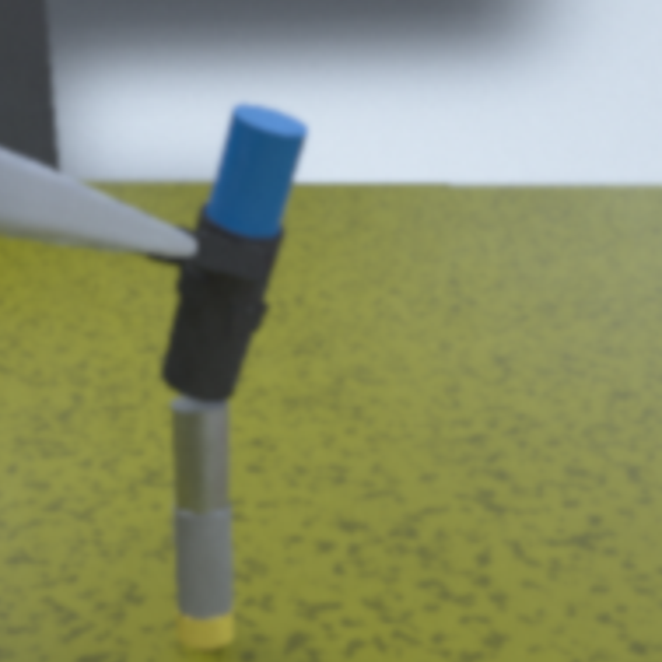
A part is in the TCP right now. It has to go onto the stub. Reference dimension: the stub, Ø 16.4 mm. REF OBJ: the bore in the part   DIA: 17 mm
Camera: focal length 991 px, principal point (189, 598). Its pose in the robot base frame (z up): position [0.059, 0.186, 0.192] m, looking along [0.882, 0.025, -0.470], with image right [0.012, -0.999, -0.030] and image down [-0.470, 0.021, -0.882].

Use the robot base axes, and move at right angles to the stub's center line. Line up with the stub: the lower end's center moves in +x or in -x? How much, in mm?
Can't tell exactly from this view: somewhere between 12.0 mm -x and 2.0 mm +x. A closer look or another angle would help.
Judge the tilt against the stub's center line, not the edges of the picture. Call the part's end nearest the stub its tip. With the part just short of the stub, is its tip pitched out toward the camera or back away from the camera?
Back away from the camera
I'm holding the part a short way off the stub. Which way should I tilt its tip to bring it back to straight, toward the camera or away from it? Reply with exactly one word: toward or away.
toward
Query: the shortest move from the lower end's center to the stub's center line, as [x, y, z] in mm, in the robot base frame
[-1.8, -0.4, 0.0]
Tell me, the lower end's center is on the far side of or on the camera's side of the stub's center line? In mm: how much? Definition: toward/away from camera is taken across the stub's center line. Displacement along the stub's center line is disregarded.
Hard to tell from this view: probably between 0.0 mm and 14.0 mm to the far side. A closer look or another angle would help.
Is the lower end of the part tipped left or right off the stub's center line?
left
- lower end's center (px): (197, 381)
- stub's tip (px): (199, 403)
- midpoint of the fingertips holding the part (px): (249, 267)
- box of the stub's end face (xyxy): [170, 394, 228, 412]
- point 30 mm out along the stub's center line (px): (196, 294)
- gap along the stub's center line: 5.6 mm
